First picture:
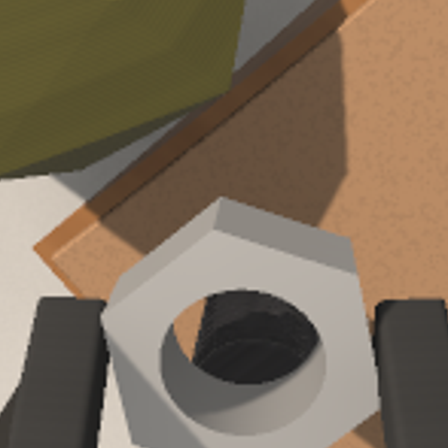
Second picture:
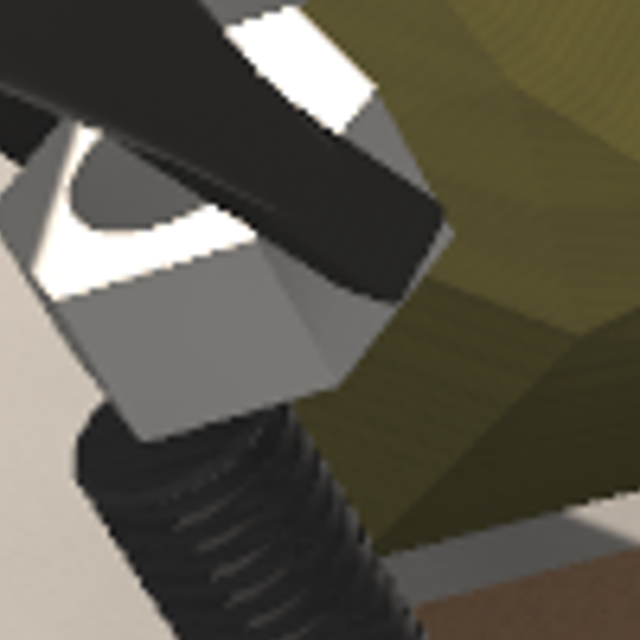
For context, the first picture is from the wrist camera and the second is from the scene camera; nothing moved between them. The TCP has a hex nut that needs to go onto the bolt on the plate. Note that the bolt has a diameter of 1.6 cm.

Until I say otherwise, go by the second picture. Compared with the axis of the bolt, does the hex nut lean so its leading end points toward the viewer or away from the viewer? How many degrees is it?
0.0°

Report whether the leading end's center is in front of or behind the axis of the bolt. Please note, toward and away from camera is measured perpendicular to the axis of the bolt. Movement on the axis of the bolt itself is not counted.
behind

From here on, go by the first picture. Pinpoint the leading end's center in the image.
(247, 319)

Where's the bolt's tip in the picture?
(254, 401)

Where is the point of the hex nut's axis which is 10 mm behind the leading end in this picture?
(243, 351)

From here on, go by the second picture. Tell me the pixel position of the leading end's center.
(260, 297)

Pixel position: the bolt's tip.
(169, 418)

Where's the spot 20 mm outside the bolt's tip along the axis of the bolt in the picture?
(38, 203)

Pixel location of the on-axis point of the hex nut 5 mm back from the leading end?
(230, 244)

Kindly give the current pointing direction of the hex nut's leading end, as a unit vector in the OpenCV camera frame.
[0.45, 0.68, 0.58]

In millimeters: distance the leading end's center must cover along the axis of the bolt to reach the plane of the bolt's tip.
1 mm

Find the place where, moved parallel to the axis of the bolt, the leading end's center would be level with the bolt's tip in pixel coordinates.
(269, 311)

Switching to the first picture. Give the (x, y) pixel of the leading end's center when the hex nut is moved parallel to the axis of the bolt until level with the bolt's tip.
(247, 315)

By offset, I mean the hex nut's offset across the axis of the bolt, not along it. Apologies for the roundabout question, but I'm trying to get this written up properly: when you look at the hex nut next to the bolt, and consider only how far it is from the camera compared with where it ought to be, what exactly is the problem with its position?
It's too close to the camera

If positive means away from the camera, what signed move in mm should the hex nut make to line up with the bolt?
+11 mm
